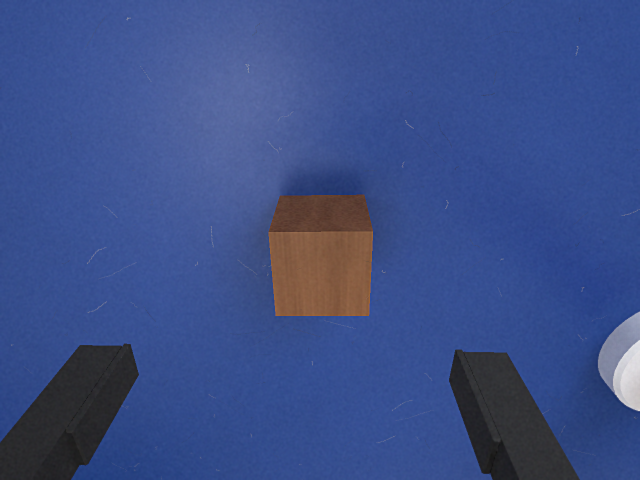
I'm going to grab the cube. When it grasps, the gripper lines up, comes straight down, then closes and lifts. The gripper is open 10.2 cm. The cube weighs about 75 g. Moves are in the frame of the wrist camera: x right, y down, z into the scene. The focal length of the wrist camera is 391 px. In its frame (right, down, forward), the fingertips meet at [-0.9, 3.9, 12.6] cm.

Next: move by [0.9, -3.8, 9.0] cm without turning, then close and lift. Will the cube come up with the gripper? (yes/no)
yes

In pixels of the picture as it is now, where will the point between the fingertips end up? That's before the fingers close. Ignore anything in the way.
[320, 242]

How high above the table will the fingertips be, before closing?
2.7 cm
